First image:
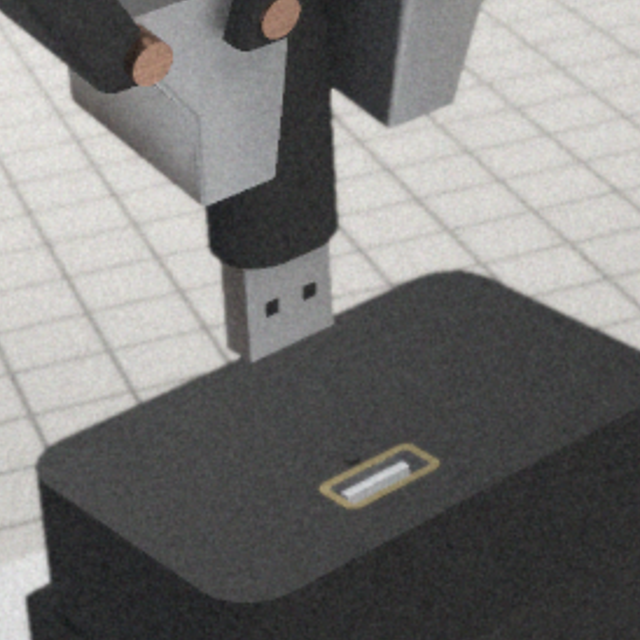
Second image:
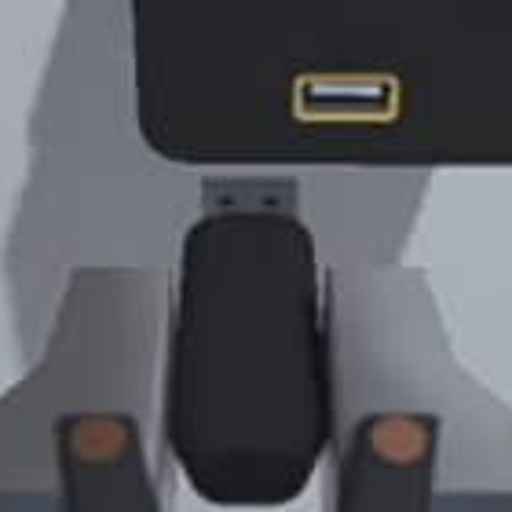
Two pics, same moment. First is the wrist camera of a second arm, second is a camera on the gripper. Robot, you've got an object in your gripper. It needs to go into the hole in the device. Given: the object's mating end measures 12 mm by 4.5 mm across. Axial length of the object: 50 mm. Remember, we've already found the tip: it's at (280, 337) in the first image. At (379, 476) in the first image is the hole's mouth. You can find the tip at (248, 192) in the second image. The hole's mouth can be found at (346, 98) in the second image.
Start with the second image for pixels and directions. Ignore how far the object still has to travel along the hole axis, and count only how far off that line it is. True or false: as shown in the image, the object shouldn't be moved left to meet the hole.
True

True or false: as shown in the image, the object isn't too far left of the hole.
False

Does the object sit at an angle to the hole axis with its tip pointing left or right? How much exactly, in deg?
0 deg
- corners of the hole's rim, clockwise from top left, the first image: (327, 488), (405, 448), (432, 463), (353, 504)
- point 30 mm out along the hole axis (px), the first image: (368, 251)
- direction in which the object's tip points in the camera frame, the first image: [0.04, 0.89, 0.44]
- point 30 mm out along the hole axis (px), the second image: (362, 213)
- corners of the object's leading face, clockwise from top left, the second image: (199, 177), (297, 177), (296, 208), (200, 208)
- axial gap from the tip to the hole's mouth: 24.6 mm
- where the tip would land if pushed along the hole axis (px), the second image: (248, 100)
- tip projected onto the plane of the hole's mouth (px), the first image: (293, 523)

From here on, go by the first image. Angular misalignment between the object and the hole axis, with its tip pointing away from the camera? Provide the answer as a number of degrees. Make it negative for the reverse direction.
0

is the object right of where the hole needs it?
no

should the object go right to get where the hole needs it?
yes
